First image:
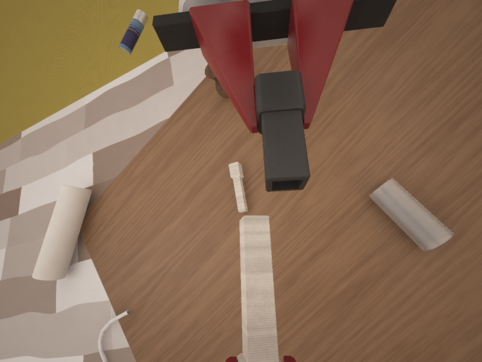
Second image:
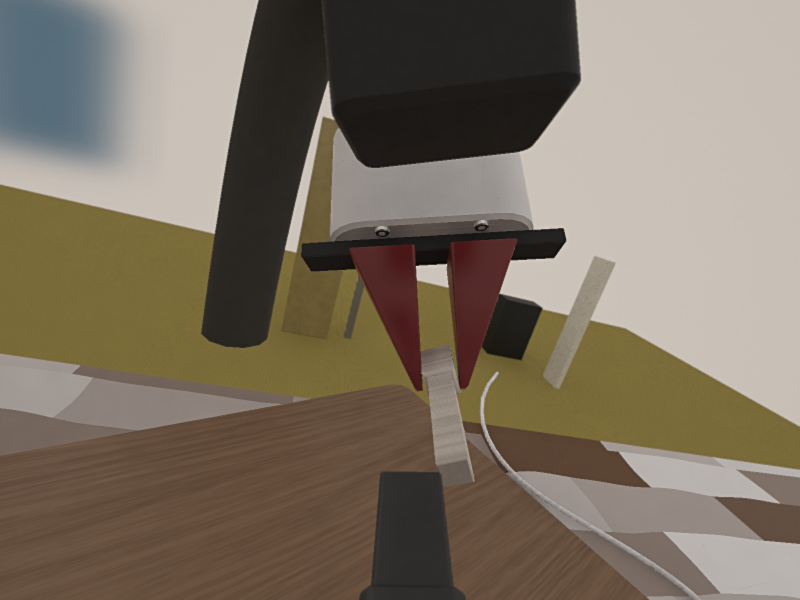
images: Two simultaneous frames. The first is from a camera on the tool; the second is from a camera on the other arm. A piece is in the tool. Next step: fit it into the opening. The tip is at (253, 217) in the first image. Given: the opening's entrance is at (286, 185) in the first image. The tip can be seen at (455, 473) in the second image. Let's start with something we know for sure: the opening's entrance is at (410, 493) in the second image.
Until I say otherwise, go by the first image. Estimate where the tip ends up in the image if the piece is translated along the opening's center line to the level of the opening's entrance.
(252, 190)
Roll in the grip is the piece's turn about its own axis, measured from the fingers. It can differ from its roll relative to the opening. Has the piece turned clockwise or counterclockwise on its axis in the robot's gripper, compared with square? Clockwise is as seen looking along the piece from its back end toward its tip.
clockwise
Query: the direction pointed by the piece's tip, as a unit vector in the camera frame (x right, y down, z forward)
[-0.03, -0.94, 0.33]
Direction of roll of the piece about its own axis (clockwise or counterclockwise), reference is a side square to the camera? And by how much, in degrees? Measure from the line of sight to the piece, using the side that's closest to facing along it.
clockwise, 13.3°
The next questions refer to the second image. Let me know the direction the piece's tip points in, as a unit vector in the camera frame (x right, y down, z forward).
[-0.02, 0.36, -0.93]
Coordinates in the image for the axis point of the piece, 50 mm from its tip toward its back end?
(438, 360)
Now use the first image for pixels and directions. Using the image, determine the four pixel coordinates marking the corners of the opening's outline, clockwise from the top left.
(272, 181), (303, 179), (298, 188), (271, 190)
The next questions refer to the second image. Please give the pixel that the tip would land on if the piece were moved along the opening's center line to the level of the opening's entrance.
(460, 506)
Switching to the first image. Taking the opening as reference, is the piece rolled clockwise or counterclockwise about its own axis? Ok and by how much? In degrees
clockwise, 15.8°
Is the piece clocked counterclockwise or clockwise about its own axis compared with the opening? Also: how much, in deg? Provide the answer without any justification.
clockwise, 15.8°
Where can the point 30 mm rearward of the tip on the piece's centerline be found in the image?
(258, 333)
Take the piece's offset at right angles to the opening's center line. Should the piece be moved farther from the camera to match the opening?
No
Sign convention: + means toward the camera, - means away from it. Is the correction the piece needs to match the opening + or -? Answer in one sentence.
The correction is +.
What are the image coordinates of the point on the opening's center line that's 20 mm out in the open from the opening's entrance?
(293, 256)
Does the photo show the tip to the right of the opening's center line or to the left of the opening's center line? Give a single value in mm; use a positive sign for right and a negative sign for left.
-10.4
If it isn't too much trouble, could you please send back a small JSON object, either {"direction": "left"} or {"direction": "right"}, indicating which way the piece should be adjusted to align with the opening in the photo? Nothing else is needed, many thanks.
{"direction": "right"}
